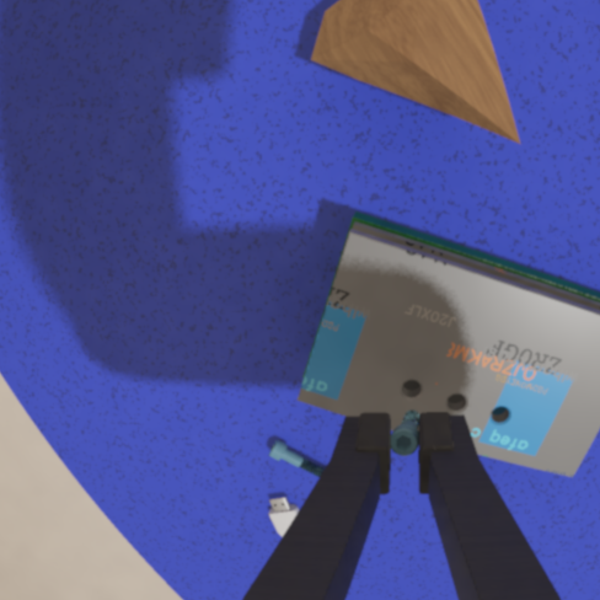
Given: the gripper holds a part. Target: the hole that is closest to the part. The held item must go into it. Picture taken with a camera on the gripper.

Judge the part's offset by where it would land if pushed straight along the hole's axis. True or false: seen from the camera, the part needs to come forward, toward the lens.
True

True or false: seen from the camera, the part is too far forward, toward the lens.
False

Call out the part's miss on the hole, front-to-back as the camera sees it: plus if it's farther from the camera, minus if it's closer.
+4 mm

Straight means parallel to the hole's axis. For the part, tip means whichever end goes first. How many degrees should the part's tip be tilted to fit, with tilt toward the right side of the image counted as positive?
-5°

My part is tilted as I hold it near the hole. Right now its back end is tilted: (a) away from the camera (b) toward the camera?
b
